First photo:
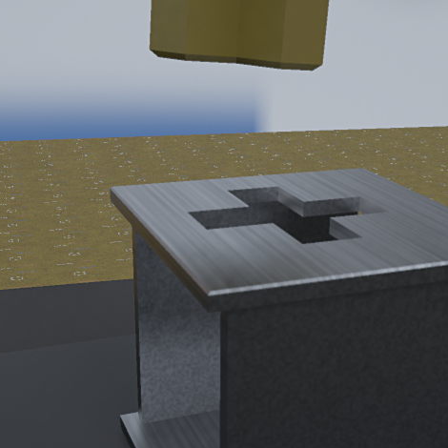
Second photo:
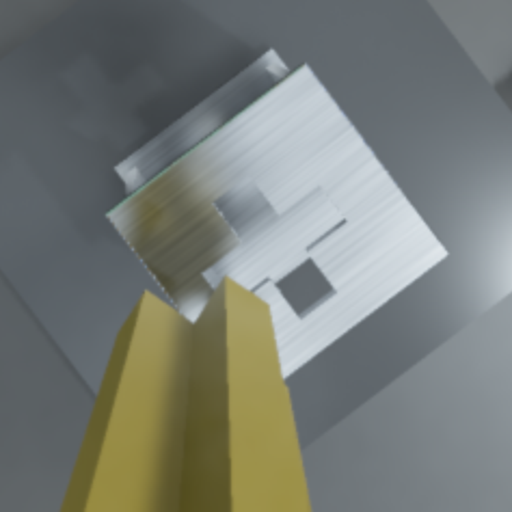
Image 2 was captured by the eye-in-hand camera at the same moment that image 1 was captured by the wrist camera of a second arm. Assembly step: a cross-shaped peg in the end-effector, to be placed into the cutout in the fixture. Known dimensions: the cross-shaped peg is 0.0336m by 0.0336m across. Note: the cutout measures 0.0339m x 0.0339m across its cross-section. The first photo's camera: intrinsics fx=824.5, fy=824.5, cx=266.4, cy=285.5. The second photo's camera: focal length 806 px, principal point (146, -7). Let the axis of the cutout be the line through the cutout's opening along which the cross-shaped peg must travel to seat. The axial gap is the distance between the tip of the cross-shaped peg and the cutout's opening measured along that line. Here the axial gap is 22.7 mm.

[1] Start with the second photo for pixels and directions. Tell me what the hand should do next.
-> Tilt the cross-shaped peg's rear end 4° right and 4° away from the camera, pivoting on its tip. Twist it 20° clockwise, as seen from its rear end. Move the cross-shaped peg 21.8 mm right and 8.8 mm towards the camera. Then slide it straight in.
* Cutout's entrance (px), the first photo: (289, 211)
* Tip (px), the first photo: (238, 62)
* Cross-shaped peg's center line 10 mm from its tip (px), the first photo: (242, 7)
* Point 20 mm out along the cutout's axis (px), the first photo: (293, 95)
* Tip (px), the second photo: (201, 357)
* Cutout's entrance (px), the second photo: (274, 247)
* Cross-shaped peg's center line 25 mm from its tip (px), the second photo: (199, 417)
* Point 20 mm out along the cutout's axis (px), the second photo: (290, 278)
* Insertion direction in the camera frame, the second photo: [0.00, 0.00, 1.00]
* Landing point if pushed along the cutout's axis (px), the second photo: (195, 312)
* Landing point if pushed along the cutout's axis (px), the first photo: (236, 180)
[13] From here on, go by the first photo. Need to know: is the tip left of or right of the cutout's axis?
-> Left
